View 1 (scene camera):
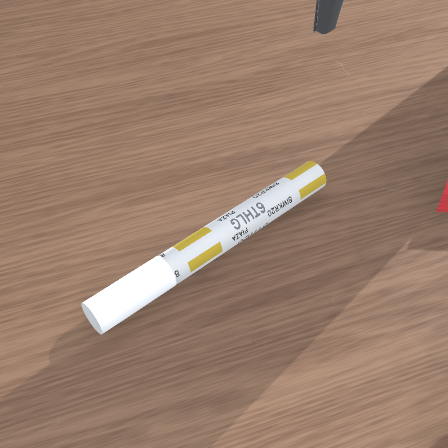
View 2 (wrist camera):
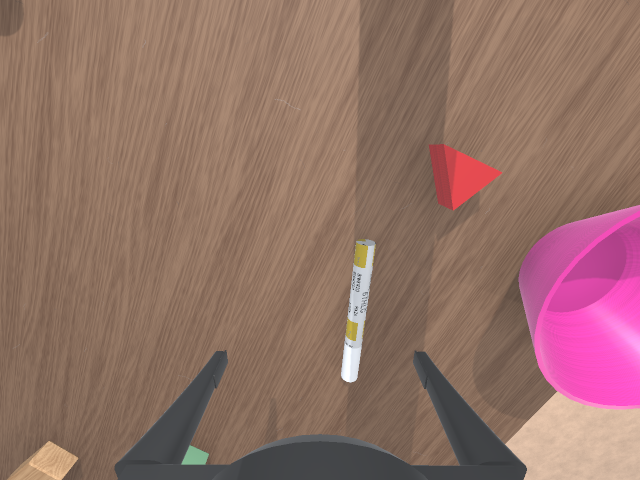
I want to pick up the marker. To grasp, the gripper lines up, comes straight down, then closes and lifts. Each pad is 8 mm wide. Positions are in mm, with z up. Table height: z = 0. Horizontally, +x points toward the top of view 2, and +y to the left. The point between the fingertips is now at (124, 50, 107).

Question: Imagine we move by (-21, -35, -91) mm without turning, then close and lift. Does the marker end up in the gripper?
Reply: No

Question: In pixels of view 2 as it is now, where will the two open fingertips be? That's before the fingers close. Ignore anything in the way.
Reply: (308, 296) and (416, 296)

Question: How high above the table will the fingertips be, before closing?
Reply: 16 mm

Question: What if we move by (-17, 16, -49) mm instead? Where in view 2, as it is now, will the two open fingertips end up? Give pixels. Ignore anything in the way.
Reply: (231, 322) and (363, 322)

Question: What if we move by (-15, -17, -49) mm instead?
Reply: (279, 320) and (412, 320)
